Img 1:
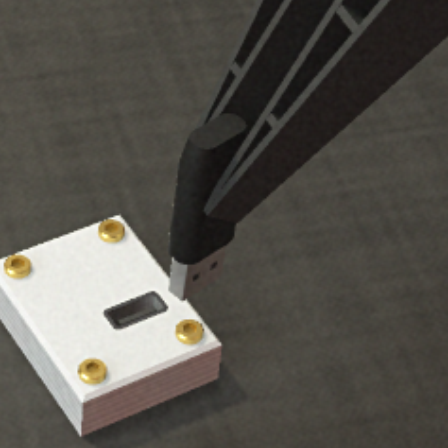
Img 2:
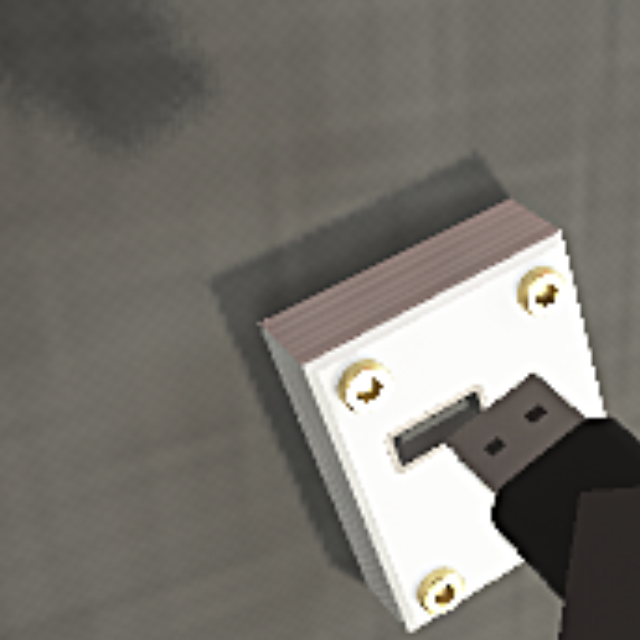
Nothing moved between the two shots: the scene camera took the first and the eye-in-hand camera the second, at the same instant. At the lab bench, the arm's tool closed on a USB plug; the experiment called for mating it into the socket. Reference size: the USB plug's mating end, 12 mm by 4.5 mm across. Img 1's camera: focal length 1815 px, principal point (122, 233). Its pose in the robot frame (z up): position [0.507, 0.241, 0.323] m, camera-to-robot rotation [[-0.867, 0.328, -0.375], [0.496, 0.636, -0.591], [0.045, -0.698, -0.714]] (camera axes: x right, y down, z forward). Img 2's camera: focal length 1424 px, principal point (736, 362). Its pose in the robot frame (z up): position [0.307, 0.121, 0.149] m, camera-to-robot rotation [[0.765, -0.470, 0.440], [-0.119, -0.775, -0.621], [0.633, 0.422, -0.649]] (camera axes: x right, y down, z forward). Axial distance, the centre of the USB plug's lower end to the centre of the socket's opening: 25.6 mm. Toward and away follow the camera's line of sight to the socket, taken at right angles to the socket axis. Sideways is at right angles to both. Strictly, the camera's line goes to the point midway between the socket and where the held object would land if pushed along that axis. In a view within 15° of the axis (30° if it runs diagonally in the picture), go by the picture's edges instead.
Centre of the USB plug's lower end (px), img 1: (194, 284)
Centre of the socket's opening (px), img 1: (135, 310)
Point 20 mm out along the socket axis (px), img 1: (140, 250)
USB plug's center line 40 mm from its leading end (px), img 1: (215, 143)
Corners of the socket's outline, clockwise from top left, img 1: (106, 312), (153, 294), (164, 308), (117, 327)
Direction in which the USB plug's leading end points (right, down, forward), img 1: [-0.08, 0.72, 0.69]
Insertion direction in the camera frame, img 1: [-0.04, 0.70, 0.71]
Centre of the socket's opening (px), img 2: (439, 428)
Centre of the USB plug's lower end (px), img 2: (497, 417)
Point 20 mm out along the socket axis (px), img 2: (524, 505)
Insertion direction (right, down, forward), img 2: [-0.63, -0.42, 0.65]
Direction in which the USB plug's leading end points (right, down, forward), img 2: [-0.60, -0.45, 0.66]
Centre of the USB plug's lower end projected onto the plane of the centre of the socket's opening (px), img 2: (382, 320)
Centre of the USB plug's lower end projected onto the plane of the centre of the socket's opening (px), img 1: (186, 361)

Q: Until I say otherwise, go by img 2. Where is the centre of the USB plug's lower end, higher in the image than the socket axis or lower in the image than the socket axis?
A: Higher

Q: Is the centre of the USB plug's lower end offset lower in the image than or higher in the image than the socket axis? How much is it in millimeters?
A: Higher, 5.2 mm

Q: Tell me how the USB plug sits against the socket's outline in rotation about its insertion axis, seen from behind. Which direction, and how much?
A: Counterclockwise, 13.3 degrees

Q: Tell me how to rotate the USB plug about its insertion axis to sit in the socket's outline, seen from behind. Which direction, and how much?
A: Clockwise, 13.3 degrees

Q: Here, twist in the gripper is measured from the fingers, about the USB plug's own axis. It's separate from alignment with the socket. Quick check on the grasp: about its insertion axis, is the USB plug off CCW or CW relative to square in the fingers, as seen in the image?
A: CCW

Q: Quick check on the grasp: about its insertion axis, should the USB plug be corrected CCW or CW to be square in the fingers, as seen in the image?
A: CW

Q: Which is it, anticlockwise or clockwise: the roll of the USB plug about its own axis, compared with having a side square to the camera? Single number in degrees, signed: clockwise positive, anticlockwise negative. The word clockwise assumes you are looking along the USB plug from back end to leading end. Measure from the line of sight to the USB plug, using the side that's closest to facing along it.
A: 9.1

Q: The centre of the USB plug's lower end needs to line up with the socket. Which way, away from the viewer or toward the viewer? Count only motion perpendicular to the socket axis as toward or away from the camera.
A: Away

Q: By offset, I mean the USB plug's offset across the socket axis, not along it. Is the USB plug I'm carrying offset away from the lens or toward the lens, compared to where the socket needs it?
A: It's offset toward the lens.
